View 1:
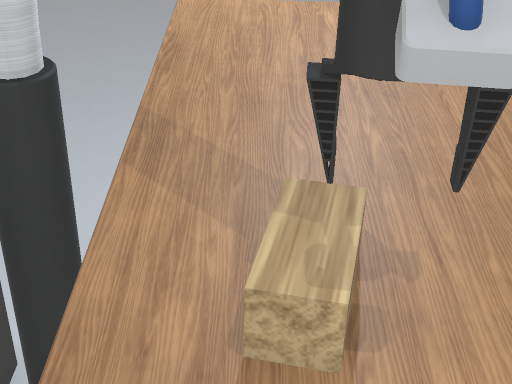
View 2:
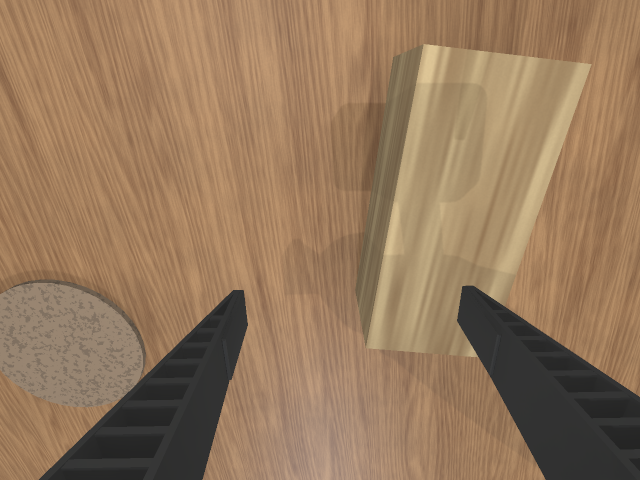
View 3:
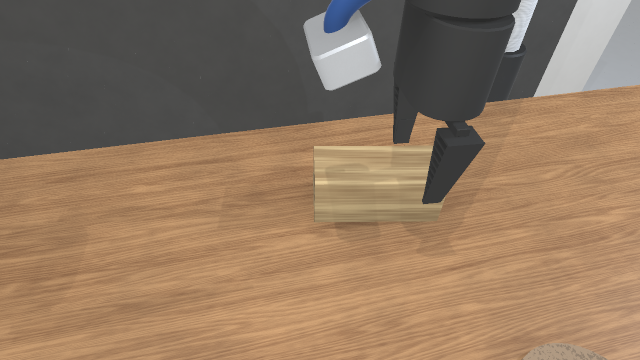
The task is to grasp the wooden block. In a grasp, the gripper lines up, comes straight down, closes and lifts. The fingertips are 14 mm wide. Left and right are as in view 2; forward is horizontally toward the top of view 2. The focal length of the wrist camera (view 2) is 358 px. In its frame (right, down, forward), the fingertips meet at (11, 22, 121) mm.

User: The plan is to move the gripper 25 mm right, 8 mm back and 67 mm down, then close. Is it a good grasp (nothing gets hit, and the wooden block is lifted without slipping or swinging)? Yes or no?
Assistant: No

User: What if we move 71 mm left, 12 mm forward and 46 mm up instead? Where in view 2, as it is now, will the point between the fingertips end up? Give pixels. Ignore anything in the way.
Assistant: (31, 381)

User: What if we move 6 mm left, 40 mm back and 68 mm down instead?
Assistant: (328, 298)

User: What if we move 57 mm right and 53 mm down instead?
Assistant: (463, 243)

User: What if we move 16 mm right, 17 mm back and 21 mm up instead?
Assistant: (409, 393)
